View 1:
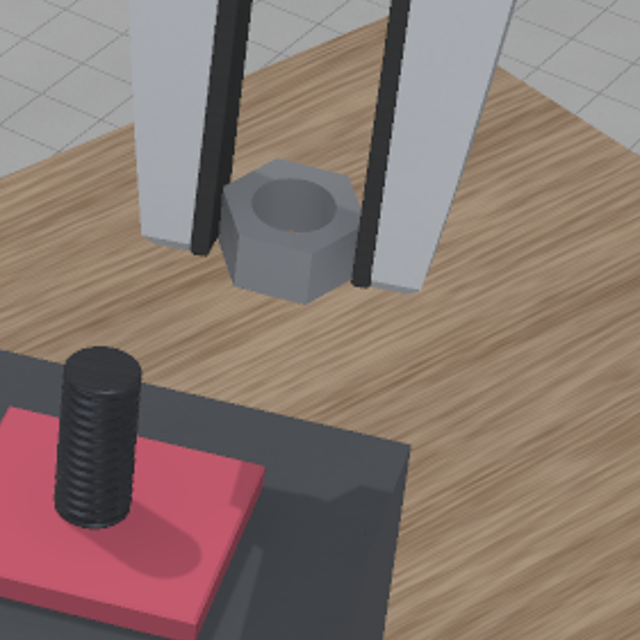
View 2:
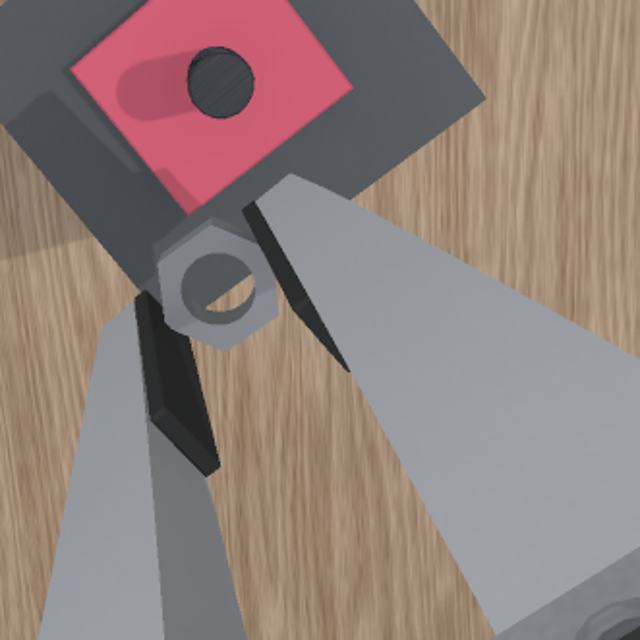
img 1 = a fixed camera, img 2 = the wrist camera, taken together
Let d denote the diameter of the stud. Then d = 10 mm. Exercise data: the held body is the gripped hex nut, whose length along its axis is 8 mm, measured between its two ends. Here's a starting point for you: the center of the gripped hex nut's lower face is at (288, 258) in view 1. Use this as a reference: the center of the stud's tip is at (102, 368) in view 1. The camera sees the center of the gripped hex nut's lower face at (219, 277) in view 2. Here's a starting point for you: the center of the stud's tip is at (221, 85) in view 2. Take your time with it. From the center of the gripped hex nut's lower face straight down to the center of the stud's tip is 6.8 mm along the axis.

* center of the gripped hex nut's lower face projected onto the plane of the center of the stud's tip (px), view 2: (217, 266)
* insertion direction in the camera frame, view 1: [-0.04, 0.77, 0.64]
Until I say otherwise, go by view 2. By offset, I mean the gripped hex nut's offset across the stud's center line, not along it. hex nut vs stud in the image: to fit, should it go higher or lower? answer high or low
high
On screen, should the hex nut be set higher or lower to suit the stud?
higher
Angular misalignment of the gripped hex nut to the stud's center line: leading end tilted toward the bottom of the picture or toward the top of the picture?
down
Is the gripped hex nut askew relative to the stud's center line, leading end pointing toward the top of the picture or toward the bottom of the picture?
down
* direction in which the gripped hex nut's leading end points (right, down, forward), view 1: [-0.03, 0.71, 0.70]
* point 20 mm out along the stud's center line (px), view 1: (113, 234)
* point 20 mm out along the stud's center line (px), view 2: (228, 97)
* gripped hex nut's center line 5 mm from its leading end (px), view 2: (218, 284)
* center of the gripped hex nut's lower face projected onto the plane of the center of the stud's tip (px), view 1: (283, 302)
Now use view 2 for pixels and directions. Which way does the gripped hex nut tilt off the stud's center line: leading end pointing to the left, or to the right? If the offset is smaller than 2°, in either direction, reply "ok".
right
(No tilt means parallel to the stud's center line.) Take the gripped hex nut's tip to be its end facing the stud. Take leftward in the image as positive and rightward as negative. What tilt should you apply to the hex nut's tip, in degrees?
3.8°
